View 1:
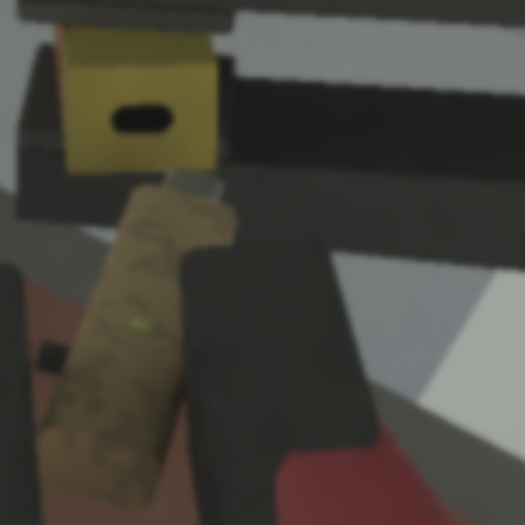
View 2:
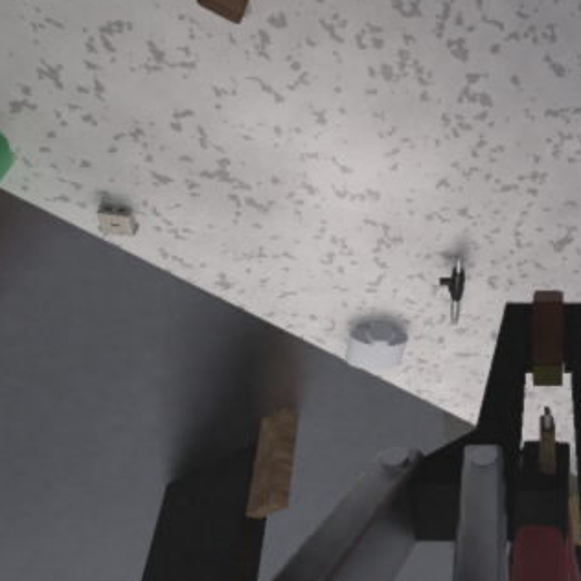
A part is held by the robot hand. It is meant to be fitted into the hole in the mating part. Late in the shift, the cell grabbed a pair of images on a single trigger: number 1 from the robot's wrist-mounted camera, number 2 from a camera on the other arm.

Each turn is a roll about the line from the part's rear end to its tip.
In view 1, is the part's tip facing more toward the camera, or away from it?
away
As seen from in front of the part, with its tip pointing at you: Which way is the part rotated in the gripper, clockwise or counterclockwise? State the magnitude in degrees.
12° counterclockwise
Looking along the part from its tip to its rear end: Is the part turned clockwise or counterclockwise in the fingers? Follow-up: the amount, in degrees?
12° counterclockwise
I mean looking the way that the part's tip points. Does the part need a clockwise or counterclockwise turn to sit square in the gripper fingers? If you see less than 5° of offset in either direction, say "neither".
counterclockwise
